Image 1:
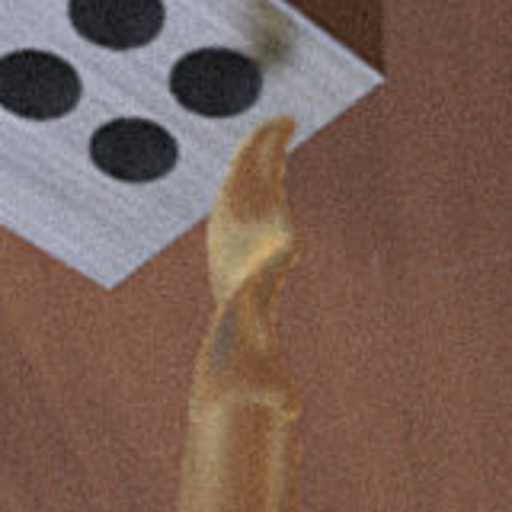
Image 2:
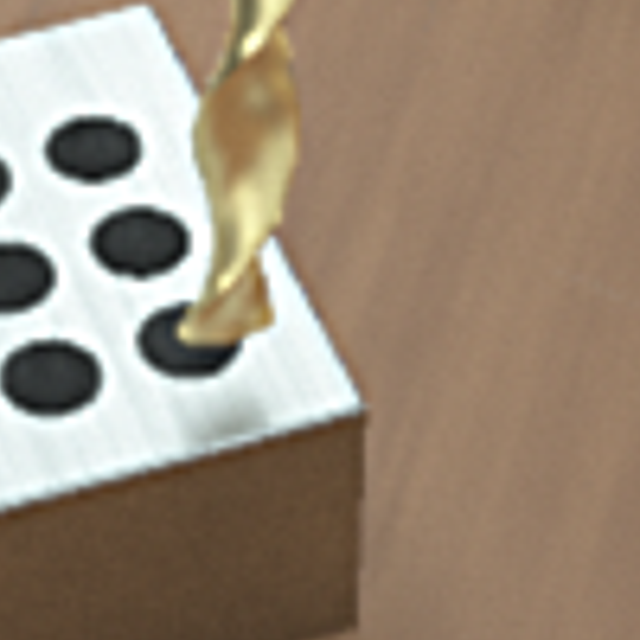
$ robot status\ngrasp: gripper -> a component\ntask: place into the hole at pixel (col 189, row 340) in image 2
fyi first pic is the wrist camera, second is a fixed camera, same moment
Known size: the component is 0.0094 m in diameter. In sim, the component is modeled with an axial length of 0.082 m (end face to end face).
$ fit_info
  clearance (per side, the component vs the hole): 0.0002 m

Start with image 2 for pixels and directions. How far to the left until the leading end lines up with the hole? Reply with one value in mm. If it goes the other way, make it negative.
3.4

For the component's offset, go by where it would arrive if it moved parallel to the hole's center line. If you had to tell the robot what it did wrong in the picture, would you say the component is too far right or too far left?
I'd say it's too far right.

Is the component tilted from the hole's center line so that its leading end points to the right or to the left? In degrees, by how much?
4 degrees left

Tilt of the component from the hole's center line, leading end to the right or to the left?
left

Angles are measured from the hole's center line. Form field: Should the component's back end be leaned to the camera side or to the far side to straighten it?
The back end should be leaned 11° to the camera side.

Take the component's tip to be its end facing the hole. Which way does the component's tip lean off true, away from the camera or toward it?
Toward

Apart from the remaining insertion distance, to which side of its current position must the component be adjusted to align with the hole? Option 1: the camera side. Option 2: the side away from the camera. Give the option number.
2

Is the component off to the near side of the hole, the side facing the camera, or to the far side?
near
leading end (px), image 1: (263,145)
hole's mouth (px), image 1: (215,83)
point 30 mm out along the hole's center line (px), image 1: (205,301)
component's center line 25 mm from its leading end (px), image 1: (253,292)
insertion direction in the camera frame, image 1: [0.01, -0.79, 0.61]
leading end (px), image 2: (227,326)
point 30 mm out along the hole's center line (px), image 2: (187,99)
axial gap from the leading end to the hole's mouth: 6.5 mm
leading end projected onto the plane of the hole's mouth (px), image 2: (226,376)
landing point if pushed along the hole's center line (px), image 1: (264,101)

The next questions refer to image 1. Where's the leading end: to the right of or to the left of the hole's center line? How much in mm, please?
5.0 mm right

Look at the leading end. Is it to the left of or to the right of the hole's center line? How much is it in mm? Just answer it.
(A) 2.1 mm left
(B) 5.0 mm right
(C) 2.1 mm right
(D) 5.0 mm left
B

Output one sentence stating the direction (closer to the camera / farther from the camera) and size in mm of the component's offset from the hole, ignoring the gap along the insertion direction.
The component is 2.2 mm farther from the camera.

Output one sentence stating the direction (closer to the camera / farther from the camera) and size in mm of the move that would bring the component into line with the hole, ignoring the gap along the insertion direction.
Move it 2.2 mm closer to the camera.
